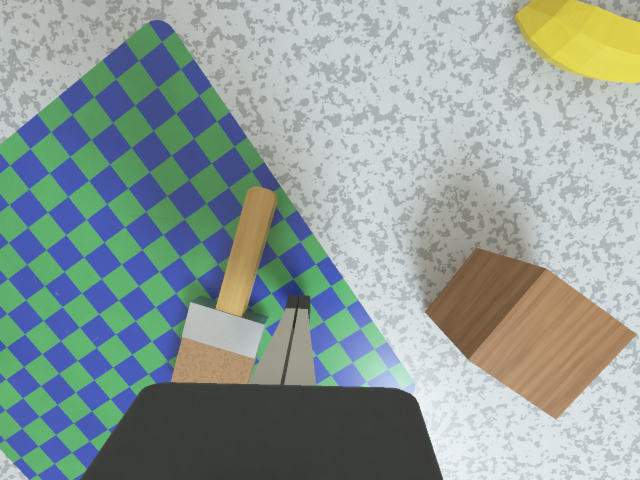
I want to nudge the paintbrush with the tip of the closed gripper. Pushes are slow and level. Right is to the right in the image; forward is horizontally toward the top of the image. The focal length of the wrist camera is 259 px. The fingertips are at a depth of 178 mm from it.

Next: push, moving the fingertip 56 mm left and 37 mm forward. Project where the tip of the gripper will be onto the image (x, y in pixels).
(215, 250)

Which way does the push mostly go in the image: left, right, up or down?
left

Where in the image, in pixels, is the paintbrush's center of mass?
(228, 319)

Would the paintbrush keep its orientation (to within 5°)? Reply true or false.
false
